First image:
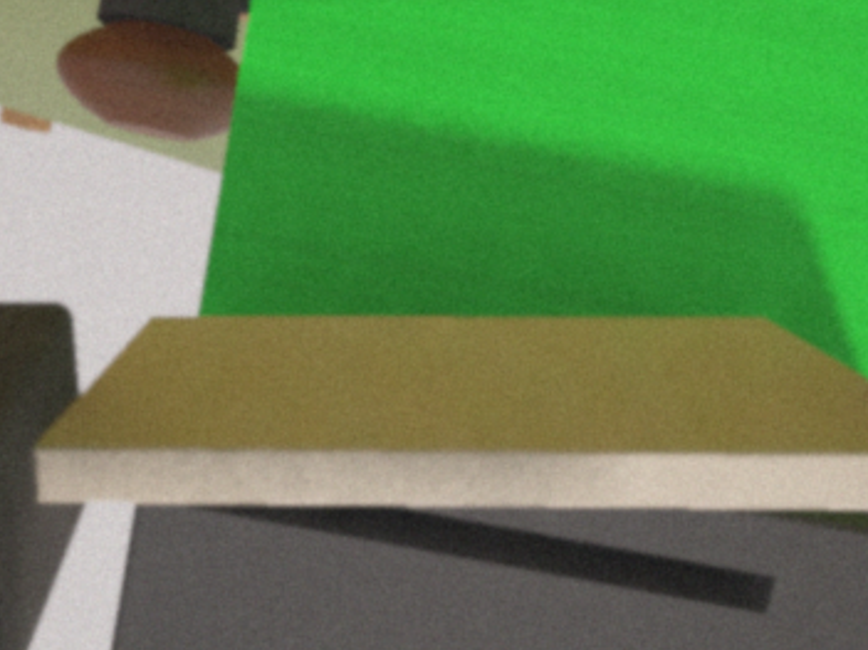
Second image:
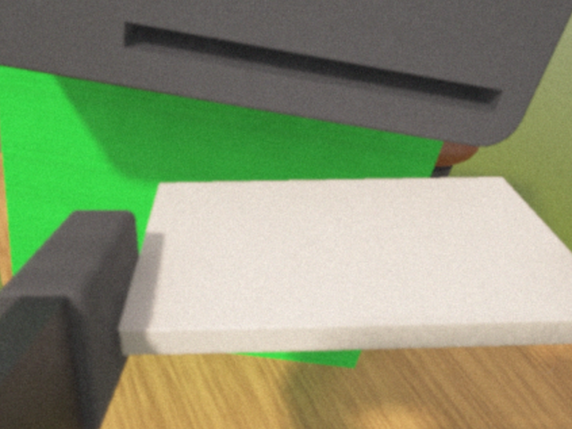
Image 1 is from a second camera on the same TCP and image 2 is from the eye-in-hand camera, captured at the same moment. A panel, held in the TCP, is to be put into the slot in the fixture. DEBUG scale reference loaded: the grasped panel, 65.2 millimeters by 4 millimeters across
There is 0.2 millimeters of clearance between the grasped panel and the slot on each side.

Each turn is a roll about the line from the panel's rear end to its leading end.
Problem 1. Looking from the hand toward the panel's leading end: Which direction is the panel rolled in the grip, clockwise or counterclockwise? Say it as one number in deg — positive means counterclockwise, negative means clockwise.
0.2
